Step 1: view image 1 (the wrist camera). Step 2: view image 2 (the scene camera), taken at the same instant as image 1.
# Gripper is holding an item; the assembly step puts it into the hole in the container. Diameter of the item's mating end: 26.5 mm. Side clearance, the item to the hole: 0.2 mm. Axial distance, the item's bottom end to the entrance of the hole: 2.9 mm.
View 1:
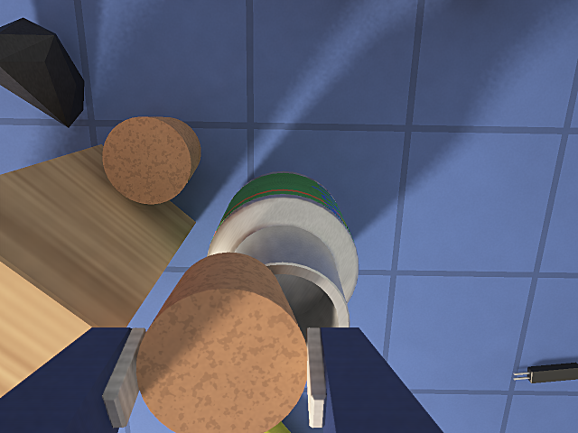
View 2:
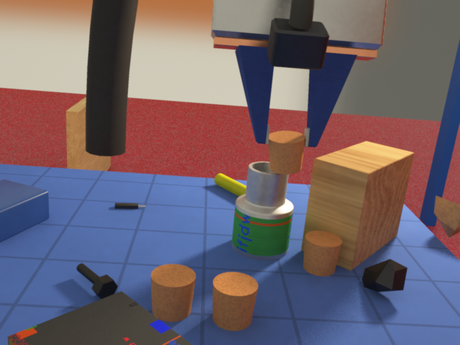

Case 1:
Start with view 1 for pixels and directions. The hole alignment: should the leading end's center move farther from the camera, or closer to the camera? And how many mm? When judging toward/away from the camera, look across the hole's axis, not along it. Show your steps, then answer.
View 1: leading end at (228, 304), hole at (281, 325)
View 2: leading end at (285, 168), hole at (268, 167)
Let g be the gap along the axis, d the offset away from view 1's camera, and s the offset to the right in view 1
s ≈ -12.8 mm
In view 1 it looks -4.6 mm out along the axis: 0.53 g + 0.84 d + 0.1 s = -4.6
In view 2 it looks 1.2 mm out along the axis: 0.95 g + 0.3 d - 0.01 s = 1.2
Solving: g = 3.0 mm, d = -5.8 mm
Answer: farther, 5.8 mm
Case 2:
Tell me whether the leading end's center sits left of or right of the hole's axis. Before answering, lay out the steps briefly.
Leading end at (228, 304), hole at (281, 325)
Gap along the axis ≈ 2.9 mm
Pushed straight in, it lands at (230, 298)
Its miss has a component of 54.5 px left
Scale that way ≈ 4.26 px/mm
Offset = 54.5 / 4.26 = 12.8 mm
Answer: left
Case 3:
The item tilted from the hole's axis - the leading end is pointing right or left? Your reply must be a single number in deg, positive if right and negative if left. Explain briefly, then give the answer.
Leading end at (228, 304)
20 mm back along its center line: (225, 350)
If it were straight, that would be at (214, 360)
The difference has a component of 10.4 px right
At about 5.62 px/mm, that's 10.4 / 5.62 = 1.9 mm
Its back end leans asin(1.9 / 20) = 5° that way, so its leading end points left
Answer: -5
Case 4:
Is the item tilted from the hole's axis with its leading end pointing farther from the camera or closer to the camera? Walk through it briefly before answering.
Leading end at (228, 304)
20 mm back along its center line: (225, 350)
If it were straight, that would be at (214, 360)
The difference has a component of 10.2 px closer to the camera
At about 4.77 px/mm, that's 10.2 / 4.77 = 2.1 mm
Its back end leans asin(2.1 / 20) = 6° that way, so its leading end points farther from the camera
Answer: farther
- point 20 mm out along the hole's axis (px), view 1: (281, 383)
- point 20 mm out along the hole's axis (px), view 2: (271, 143)
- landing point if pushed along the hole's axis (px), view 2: (285, 171)
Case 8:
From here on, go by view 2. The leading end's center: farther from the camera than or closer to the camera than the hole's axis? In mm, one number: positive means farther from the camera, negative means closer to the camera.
-5.1
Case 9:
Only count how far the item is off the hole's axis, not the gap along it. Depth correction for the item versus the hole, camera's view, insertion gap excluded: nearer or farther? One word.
farther
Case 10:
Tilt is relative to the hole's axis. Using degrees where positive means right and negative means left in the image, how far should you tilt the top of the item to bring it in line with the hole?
5°
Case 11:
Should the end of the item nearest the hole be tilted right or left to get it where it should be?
left
